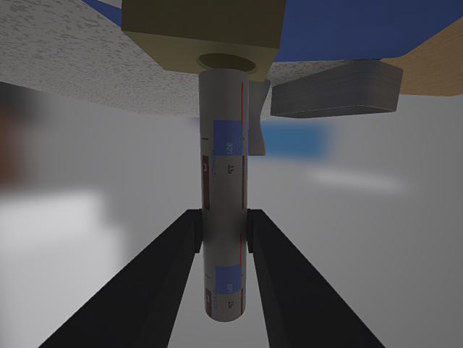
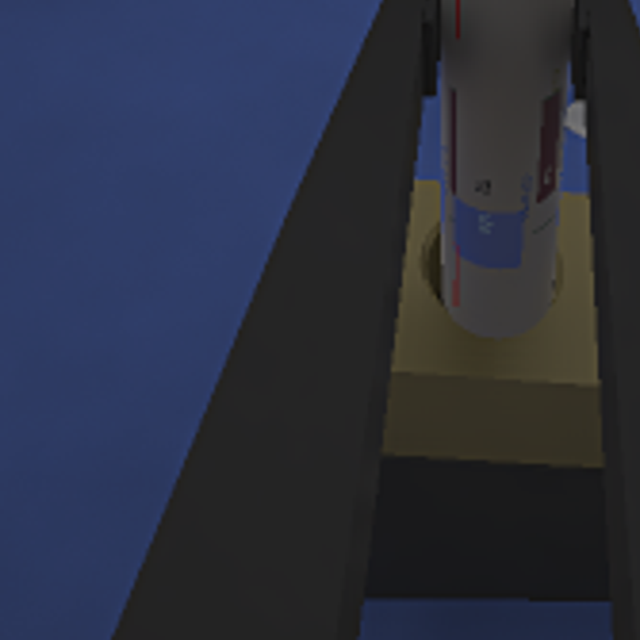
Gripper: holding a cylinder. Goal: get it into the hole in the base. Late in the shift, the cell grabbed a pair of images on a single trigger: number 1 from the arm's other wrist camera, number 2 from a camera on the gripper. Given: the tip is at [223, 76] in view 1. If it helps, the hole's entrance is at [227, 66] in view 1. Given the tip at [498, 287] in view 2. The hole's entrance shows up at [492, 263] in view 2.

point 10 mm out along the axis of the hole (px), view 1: [224, 87]
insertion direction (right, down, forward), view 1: [0.12, -0.98, -0.18]
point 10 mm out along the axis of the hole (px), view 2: [499, 230]
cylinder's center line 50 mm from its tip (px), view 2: [504, 96]
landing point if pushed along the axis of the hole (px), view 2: [492, 314]
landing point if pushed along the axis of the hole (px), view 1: [225, 56]
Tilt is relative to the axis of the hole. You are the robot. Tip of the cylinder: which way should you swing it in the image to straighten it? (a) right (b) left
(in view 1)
a
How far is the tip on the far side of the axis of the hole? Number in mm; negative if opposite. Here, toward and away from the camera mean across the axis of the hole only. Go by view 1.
-12.1
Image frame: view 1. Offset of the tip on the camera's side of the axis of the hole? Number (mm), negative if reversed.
12.1
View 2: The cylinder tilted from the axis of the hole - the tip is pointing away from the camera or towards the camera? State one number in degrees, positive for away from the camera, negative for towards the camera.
1.4
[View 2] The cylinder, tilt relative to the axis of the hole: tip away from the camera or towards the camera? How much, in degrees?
away, 1.4°
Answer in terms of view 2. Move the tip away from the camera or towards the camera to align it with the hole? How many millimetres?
away, 11.9 mm
